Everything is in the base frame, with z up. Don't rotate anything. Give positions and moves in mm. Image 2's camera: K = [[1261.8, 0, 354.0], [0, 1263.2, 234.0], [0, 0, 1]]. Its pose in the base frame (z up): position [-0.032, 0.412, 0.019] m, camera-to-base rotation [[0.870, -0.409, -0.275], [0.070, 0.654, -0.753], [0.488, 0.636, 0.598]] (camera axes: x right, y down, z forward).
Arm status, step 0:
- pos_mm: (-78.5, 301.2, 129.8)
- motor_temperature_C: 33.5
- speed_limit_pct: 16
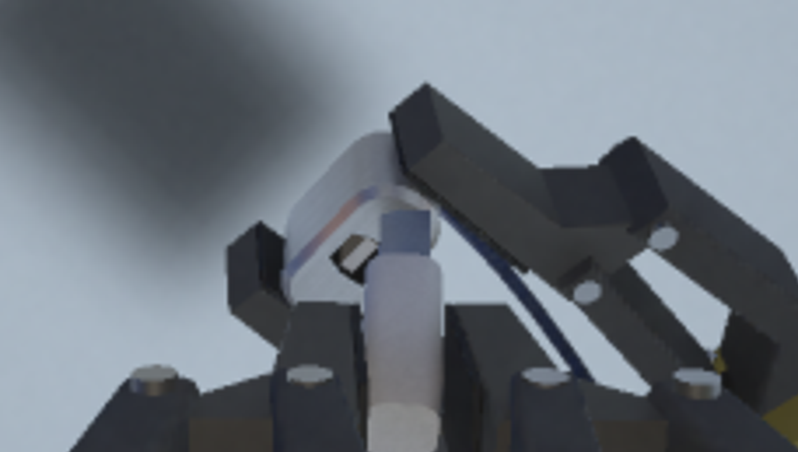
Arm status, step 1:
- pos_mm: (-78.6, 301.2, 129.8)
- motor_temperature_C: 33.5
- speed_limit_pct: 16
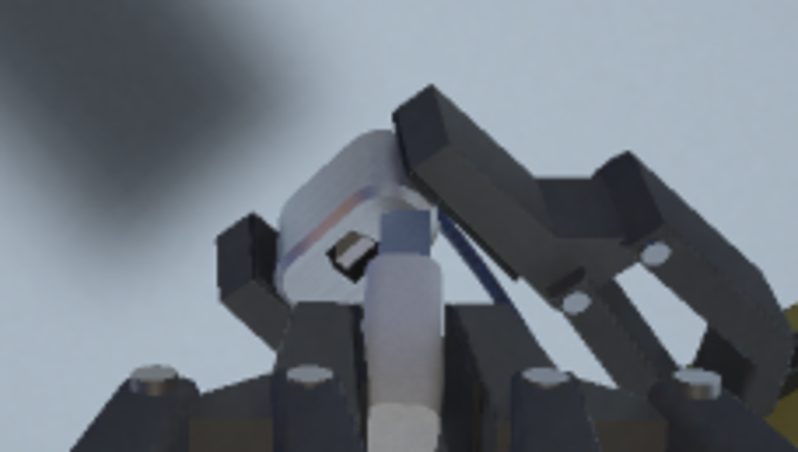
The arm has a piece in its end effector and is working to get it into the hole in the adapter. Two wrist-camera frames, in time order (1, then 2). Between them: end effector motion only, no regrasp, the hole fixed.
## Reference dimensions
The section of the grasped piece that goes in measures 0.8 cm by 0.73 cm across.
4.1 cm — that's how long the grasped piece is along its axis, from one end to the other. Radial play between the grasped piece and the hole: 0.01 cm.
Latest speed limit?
16%
